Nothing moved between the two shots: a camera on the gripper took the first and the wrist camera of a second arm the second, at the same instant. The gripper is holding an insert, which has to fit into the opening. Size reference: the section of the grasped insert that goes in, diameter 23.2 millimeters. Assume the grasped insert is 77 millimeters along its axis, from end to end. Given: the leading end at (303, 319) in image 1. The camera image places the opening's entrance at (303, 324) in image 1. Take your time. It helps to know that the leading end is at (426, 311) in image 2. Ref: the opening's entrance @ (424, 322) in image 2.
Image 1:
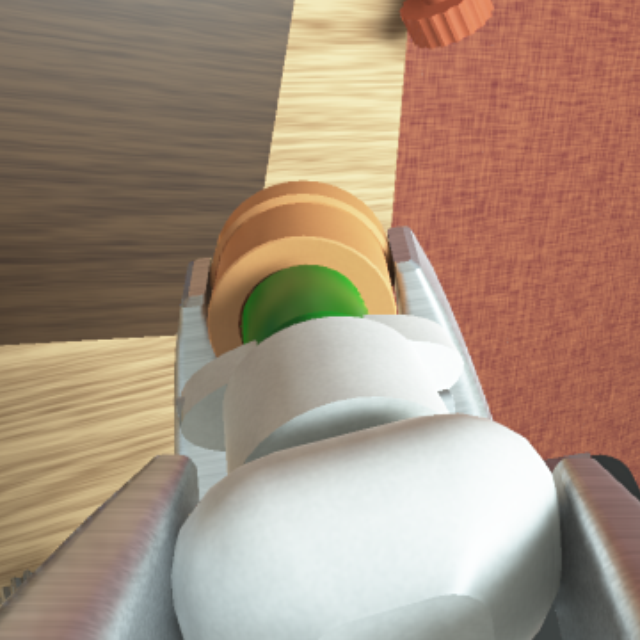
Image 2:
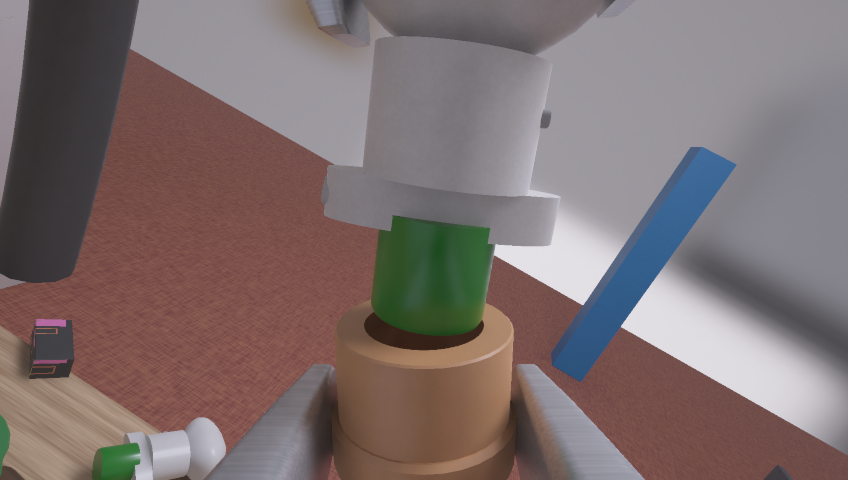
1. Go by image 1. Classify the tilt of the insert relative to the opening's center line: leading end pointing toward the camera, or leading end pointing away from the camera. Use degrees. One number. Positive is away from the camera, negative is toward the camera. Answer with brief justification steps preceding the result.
If it were straight, the insert would be seen about 28° from end-on
It's seen about 27° from end-on
Its rear end leans 28 - 27 = 1° toward the camera, so its leading end points away from the camera
Answer: 1

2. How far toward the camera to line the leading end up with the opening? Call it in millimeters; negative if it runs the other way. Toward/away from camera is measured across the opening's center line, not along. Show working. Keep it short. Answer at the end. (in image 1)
Image 1: leading end at (303, 319), opening at (303, 324)
Image 2: leading end at (426, 311), opening at (424, 322)
Let g be the gap along the axis, d the offset away from image 1's camera, and s the offset to the right in image 1
s ≈ 0.1 mm
In image 1 it looks -1.0 mm out along the axis: 0.47 g + 0.88 d = -1.0
In image 2 it looks 2.2 mm out along the axis: 0.91 g - 0.4 d - 0.07 s = 2.2
Solving: g = 1.6 mm, d = -2.0 mm
Answer: -2.0
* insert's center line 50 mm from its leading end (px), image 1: (353, 489)
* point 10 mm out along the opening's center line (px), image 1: (302, 351)
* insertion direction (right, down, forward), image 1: [-0.08, -0.35, 0.93]
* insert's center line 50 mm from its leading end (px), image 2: (463, 55)
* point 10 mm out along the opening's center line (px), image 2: (424, 275)
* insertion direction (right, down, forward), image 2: [0.00, 0.97, 0.24]
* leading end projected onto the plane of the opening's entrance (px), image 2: (426, 318)
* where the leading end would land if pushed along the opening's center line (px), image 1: (303, 315)
